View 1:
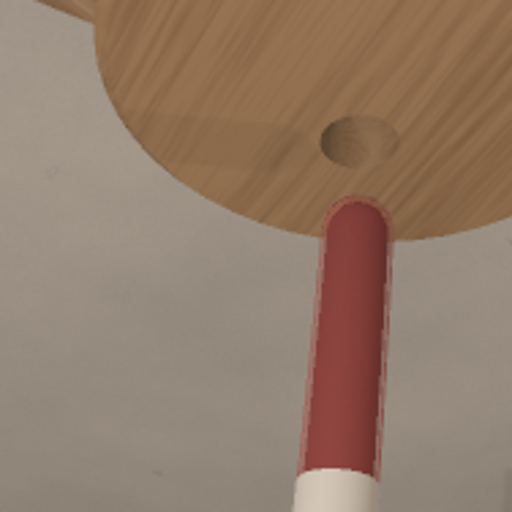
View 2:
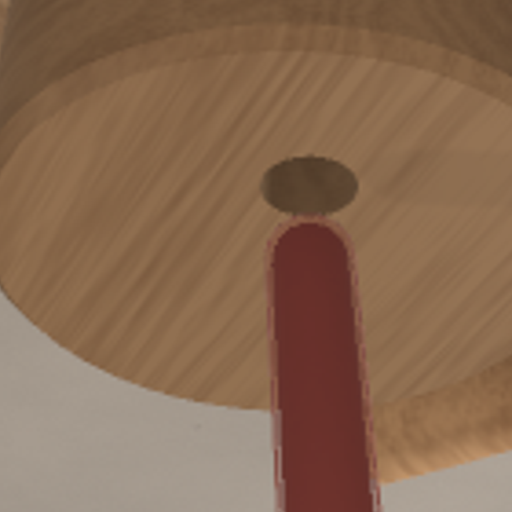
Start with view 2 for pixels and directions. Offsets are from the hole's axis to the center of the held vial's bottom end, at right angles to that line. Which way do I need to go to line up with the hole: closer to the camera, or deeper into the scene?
Deeper into the scene.
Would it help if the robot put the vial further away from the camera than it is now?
Yes
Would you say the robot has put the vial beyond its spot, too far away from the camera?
No
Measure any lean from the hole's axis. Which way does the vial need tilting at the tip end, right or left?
Right
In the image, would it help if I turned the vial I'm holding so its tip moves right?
Yes
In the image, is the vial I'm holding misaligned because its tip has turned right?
No
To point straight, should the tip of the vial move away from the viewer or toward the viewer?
toward
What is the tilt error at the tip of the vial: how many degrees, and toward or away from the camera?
5° away from the camera
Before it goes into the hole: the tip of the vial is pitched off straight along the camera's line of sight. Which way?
Away from the lens
